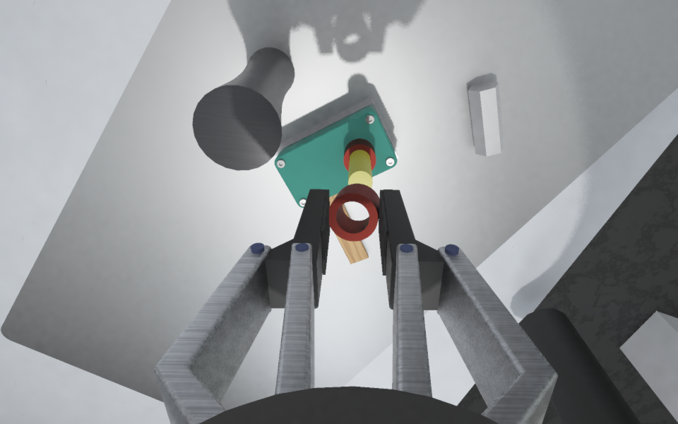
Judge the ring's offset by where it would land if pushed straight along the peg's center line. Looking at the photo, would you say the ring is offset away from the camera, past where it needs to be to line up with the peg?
No
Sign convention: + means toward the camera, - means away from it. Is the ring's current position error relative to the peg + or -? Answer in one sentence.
The error is +.
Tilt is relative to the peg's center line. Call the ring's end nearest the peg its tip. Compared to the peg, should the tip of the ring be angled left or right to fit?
Left.
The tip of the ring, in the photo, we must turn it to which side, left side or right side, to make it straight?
left
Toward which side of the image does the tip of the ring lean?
Right
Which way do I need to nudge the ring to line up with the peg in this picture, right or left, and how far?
Right, 1.7 mm
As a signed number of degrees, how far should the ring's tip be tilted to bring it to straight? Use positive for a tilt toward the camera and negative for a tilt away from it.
+5°
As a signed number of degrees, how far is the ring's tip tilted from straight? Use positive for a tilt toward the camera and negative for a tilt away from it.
-5°
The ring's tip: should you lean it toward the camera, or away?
toward
